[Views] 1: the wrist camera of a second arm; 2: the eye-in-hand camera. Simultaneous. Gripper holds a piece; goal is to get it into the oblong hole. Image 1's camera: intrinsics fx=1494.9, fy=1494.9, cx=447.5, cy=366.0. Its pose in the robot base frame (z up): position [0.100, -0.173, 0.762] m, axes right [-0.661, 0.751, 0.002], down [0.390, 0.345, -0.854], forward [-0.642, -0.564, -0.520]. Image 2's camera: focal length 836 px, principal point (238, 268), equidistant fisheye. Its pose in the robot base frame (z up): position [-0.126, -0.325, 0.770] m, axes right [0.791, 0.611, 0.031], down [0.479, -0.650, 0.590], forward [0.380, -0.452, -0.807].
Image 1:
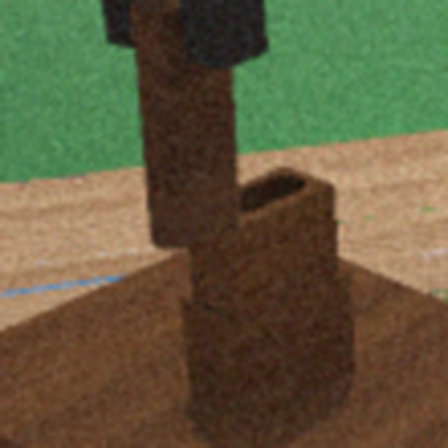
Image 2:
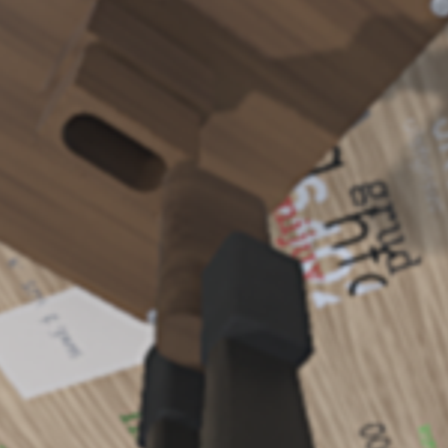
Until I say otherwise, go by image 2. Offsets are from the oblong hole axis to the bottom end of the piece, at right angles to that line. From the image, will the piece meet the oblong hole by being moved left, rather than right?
Yes
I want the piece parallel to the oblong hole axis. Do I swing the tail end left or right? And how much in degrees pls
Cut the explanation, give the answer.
Left, 0.8 deg
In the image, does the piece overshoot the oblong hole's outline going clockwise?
No.
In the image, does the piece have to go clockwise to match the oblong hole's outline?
Yes.
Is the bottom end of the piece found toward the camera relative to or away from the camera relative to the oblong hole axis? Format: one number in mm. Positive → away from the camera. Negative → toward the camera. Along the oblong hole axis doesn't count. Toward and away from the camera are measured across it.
7.4
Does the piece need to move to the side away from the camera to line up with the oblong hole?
No
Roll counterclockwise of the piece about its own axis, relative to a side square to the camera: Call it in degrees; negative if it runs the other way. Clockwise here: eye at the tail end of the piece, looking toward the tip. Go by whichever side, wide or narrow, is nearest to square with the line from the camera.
-31.9
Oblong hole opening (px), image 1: (260, 194)
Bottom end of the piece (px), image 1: (196, 227)
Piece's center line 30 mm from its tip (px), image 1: (187, 89)
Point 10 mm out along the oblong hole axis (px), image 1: (257, 151)
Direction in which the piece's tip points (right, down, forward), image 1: [-0.03, 0.84, 0.54]
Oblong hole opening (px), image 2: (115, 153)
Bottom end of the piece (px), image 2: (215, 197)
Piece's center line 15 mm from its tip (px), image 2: (217, 237)
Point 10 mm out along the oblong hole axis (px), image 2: (109, 178)
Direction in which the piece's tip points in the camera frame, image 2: [-0.05, -0.56, 0.83]
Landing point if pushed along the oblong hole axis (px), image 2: (215, 194)
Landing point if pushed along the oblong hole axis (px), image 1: (196, 233)
